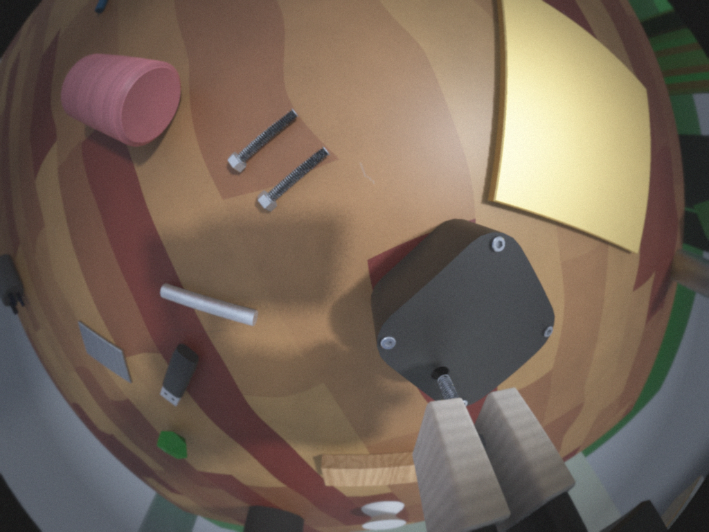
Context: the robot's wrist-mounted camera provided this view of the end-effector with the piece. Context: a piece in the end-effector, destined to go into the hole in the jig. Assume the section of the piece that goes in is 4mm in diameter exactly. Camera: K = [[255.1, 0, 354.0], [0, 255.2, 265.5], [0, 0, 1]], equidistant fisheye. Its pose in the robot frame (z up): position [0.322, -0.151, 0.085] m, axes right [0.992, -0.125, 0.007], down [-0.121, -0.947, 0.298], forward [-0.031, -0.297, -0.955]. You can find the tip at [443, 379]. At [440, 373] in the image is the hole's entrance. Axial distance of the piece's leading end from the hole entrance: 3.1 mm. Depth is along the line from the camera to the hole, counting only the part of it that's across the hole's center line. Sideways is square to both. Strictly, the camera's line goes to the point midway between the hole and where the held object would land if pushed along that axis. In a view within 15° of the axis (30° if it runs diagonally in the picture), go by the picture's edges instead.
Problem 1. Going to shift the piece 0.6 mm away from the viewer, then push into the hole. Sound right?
Yes. It's already straight, so go ahead.
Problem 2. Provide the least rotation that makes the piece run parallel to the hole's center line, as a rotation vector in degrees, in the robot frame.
[0, 0, 0]
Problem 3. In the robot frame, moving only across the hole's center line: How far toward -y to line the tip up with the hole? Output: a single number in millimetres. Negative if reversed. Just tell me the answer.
0.6
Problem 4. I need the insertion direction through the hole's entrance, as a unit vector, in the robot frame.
[0.00, 0.00, -1.00]
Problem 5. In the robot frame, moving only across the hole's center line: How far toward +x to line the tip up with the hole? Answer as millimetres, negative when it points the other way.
-0.1
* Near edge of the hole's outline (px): [437, 368]
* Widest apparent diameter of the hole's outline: 18 px
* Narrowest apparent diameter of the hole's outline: 12 px
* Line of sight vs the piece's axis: 47 deg
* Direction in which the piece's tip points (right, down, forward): [-0.01, -0.30, 0.95]
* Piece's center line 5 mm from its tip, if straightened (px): [448, 390]
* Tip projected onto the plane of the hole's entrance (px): [440, 372]
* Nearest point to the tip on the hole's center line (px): [443, 380]
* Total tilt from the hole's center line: 0 deg
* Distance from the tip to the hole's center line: 0.6 mm
